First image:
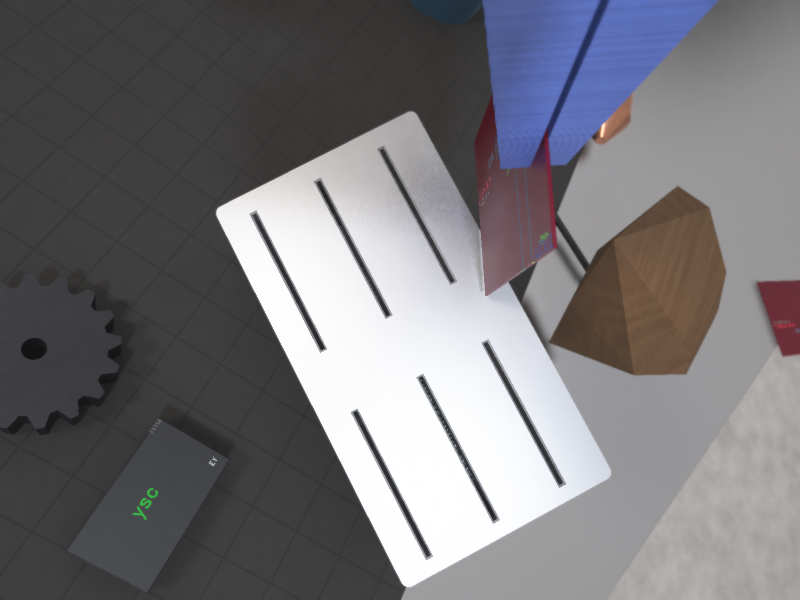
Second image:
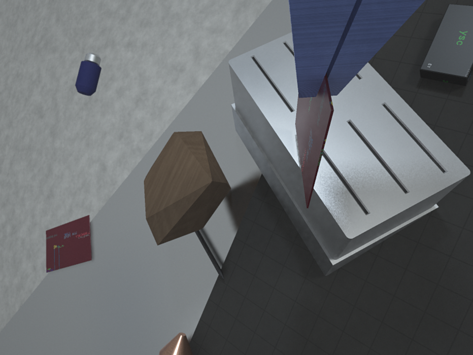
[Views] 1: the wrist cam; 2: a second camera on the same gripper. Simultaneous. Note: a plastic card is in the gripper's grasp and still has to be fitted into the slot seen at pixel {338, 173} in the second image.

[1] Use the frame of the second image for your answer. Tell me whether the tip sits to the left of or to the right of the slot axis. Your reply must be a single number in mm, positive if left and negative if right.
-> 22
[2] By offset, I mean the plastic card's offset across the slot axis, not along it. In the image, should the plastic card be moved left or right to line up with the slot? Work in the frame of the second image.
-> Right
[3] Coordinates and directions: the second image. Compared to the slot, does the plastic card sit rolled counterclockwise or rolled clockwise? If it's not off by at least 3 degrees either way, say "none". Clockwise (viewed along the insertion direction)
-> Clockwise
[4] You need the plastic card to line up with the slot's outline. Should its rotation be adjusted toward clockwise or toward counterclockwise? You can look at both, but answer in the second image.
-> It should be adjusted toward counterclockwise.
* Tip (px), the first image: x=480, y=218
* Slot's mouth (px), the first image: x=416, y=214
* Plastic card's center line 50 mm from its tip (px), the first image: x=509, y=171
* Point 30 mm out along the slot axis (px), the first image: x=420, y=190
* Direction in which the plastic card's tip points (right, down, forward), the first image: [0.00, 0.10, 1.00]
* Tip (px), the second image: x=301, y=163
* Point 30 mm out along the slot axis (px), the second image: x=349, y=147
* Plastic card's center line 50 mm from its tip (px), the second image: x=309, y=110
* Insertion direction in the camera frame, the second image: [0.09, 0.44, 0.90]
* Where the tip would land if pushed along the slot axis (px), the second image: x=300, y=170
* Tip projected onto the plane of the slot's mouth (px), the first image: x=477, y=223
